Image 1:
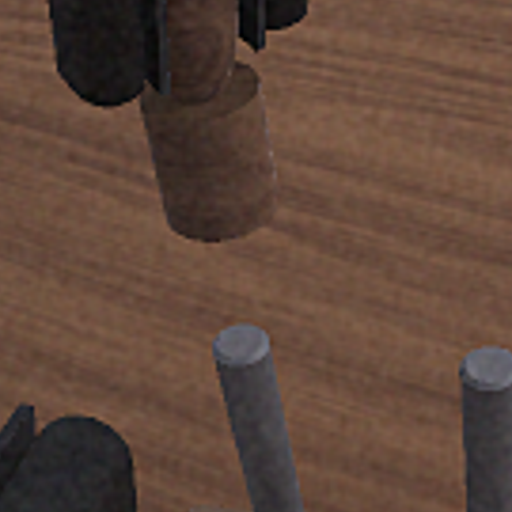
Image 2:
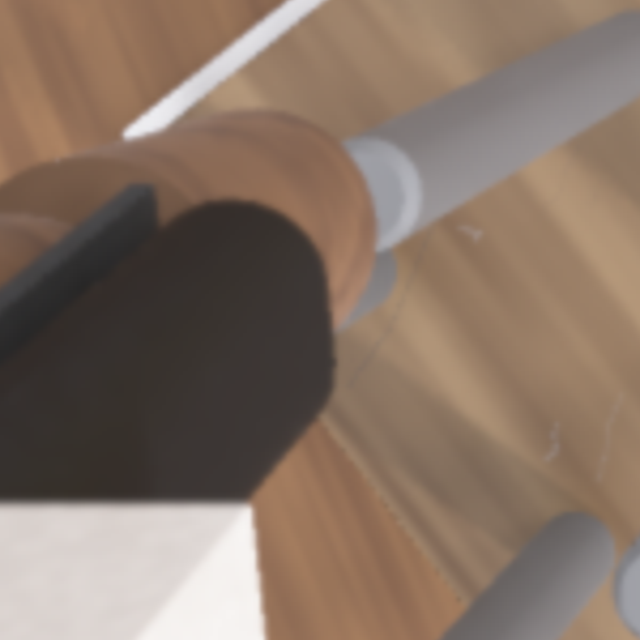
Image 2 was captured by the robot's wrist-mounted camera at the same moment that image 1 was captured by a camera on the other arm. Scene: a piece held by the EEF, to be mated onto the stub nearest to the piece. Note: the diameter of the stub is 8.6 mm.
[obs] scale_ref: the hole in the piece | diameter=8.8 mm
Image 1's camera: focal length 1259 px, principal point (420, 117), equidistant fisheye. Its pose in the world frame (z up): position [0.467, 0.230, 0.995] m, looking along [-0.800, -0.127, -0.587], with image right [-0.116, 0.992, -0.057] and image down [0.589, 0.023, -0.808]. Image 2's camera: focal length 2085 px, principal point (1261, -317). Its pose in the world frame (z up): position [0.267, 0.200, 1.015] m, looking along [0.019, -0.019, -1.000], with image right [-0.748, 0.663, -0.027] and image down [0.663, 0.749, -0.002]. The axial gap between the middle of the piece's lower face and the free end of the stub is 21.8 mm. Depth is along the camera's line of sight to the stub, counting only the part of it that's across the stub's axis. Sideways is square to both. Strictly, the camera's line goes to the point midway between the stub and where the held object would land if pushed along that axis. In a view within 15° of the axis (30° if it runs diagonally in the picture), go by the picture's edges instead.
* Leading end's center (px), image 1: (222, 207)
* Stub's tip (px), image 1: (239, 340)
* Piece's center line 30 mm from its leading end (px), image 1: (184, 15)
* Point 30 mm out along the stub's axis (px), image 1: (205, 181)
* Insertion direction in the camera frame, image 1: [0.06, 0.81, 0.59]
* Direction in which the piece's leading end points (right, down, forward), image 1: [0.08, 0.84, 0.53]
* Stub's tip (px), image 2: (358, 198)
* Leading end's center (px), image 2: (252, 235)
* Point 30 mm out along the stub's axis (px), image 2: (125, 322)
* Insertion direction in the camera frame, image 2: [0.03, 0.00, 1.00]
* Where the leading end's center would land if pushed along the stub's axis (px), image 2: (403, 157)
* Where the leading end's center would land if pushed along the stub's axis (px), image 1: (245, 319)
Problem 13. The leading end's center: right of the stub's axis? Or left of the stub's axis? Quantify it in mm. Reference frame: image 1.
Right, 1.6 mm
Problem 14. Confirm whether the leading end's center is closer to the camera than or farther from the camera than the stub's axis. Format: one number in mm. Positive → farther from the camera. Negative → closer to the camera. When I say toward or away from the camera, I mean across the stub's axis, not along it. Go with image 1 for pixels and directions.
4.2
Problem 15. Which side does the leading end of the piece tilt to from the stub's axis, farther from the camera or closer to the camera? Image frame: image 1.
Closer
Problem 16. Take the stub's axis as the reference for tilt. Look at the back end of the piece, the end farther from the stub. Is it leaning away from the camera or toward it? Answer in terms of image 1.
Away
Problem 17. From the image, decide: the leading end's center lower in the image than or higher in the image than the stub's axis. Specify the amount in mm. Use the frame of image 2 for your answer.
Higher, 1.1 mm
